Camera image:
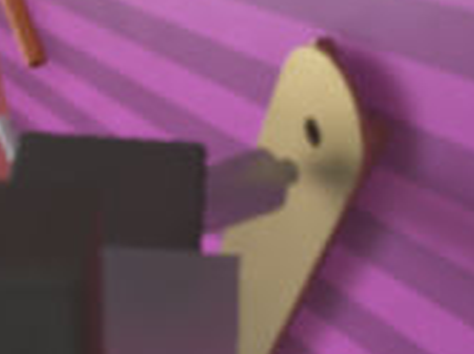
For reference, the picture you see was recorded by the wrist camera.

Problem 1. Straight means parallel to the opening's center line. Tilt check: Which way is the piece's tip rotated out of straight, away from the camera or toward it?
The tip is rotated 11° away from the camera.
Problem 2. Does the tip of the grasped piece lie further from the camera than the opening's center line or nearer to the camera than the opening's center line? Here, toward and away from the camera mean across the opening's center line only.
further
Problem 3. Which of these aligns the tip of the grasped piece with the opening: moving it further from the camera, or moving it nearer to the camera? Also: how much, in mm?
6.5 mm nearer
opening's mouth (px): (312, 132)
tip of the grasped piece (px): (290, 171)
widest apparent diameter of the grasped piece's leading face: 30 px
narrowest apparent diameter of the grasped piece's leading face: 18 px
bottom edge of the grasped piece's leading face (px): (294, 185)
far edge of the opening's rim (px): (305, 134)
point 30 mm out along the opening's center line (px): (117, 186)
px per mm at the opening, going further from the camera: 3.3
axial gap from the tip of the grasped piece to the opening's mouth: 1.9 mm
